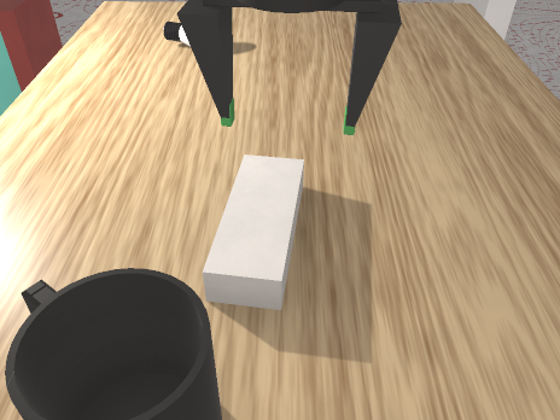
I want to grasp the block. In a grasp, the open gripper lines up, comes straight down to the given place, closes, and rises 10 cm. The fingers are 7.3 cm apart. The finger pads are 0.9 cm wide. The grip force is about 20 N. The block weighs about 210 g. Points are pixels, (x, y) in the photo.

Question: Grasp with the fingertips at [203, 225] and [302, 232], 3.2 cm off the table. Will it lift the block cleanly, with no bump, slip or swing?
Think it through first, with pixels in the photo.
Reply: Way in: clear.
Between the pads: nothing. They close 0.2 cm short of it.
Answer: No
